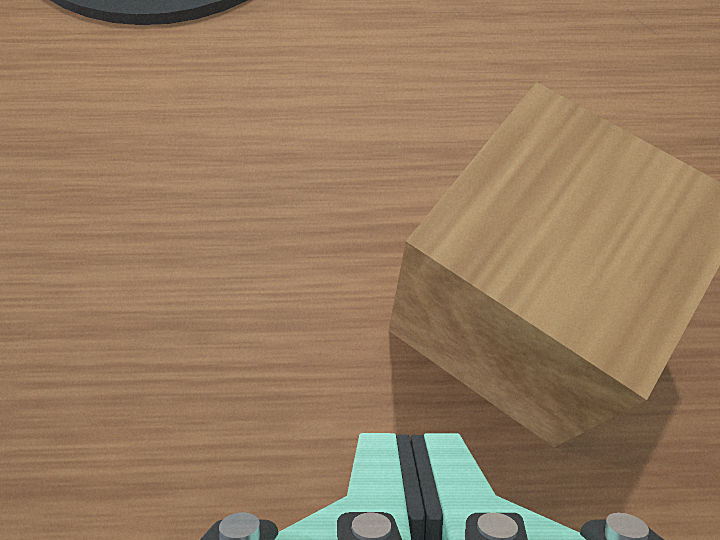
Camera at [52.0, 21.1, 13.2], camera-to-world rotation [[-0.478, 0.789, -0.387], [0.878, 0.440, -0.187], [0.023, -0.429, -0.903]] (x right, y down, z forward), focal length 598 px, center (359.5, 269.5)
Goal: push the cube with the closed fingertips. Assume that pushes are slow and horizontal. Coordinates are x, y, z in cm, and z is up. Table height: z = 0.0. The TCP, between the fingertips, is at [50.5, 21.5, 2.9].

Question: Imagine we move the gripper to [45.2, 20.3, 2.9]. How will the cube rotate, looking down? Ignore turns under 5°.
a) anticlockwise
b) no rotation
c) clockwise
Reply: c

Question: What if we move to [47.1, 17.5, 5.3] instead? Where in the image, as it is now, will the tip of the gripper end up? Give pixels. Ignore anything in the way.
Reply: [292, 143]

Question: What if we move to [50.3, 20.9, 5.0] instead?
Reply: [389, 427]
